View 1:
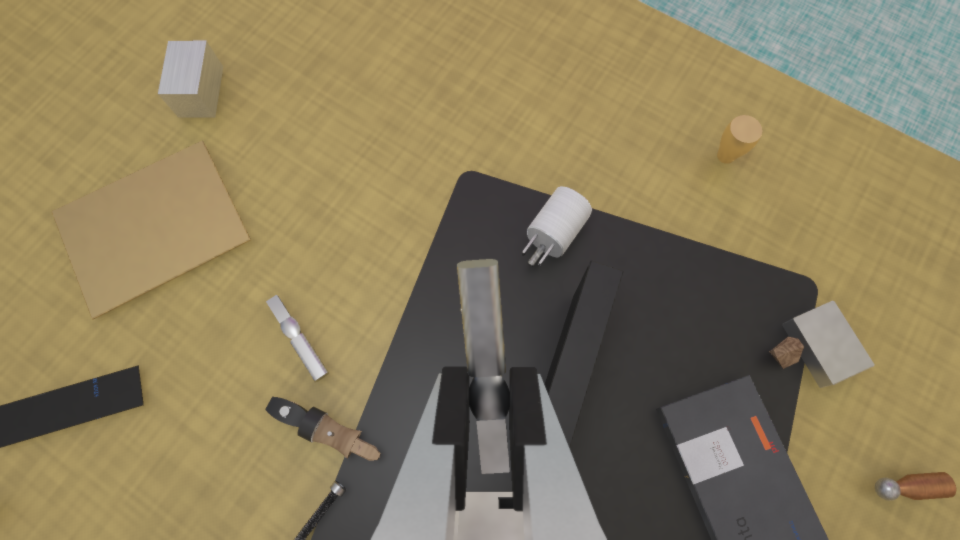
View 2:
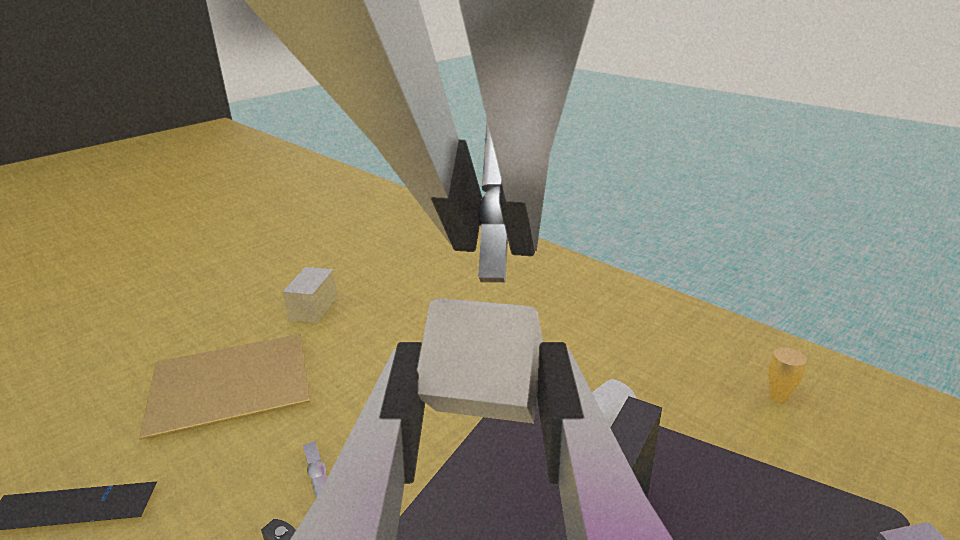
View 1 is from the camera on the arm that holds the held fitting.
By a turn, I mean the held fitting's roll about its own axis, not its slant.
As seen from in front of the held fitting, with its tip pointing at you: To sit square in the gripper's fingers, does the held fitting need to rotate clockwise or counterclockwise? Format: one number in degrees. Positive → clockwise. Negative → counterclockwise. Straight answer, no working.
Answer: 0

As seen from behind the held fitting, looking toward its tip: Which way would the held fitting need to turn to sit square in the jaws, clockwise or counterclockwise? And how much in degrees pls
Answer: 0 degrees
